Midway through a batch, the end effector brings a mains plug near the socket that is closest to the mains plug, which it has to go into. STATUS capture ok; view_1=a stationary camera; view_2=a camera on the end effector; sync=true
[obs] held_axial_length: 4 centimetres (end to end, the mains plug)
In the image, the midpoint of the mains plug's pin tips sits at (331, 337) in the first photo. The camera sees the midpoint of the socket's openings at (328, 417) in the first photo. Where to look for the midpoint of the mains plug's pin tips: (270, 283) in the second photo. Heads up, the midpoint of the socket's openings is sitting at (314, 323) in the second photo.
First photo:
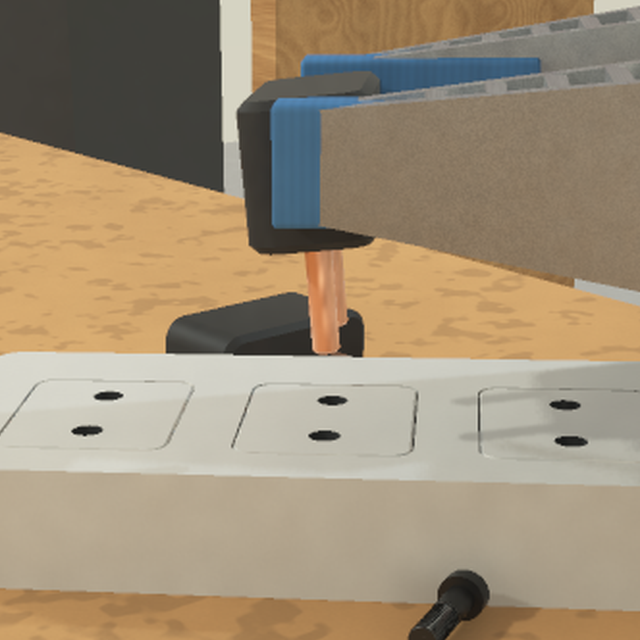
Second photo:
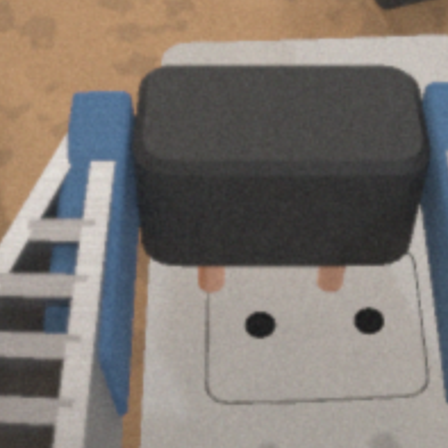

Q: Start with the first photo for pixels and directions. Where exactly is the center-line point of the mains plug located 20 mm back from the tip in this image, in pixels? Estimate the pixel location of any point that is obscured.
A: (321, 216)

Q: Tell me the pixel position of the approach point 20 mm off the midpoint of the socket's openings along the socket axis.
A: (329, 305)

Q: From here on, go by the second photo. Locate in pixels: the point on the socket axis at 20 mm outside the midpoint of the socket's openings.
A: (318, 267)

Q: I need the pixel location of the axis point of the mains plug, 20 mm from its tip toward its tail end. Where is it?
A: (275, 207)

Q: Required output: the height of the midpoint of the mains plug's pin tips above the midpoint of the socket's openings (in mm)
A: 16.6 mm

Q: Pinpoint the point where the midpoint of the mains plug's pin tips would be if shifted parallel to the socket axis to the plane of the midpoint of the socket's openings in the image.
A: (271, 329)

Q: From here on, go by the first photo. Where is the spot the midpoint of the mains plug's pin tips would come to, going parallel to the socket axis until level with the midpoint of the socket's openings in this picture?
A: (330, 432)

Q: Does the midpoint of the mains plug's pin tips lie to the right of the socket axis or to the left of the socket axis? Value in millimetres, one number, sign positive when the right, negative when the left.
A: +0.3

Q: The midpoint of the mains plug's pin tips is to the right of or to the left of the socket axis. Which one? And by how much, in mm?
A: right, 0.3 mm

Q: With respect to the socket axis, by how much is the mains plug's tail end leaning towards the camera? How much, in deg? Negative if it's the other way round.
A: -3.2

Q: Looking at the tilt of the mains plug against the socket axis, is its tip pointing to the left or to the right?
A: right

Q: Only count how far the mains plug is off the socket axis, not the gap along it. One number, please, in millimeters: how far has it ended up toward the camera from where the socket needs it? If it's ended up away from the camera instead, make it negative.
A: +7.6 mm

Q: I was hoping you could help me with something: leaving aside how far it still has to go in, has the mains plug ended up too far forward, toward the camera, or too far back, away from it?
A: forward
